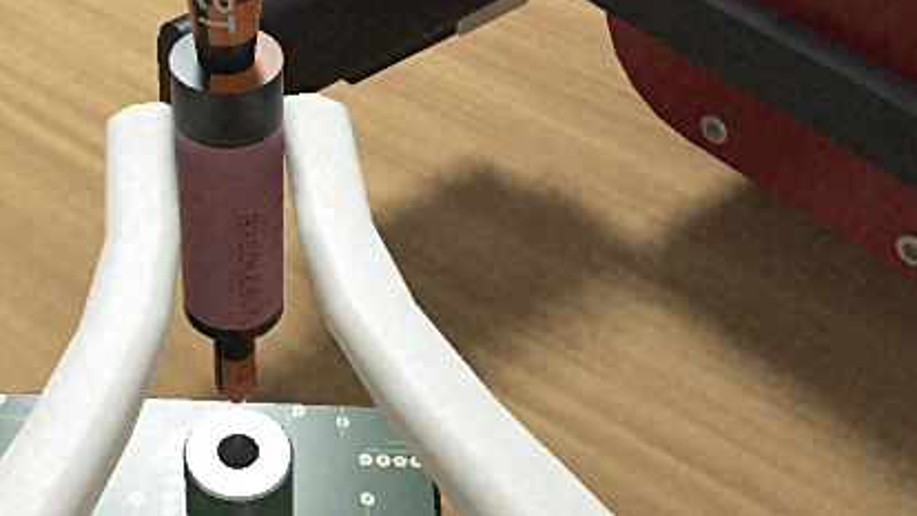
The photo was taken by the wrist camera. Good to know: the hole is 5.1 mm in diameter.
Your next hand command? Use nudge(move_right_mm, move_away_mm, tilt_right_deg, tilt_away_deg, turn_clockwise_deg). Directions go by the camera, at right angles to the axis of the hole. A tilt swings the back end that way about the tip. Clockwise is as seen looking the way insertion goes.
nudge(0.0, 0.0, 0, 0, 0)
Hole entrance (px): (238,451)
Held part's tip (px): (236,396)

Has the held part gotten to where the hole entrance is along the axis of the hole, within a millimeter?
No
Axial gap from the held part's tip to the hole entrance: 9 mm
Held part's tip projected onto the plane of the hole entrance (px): (237,450)
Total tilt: 0°
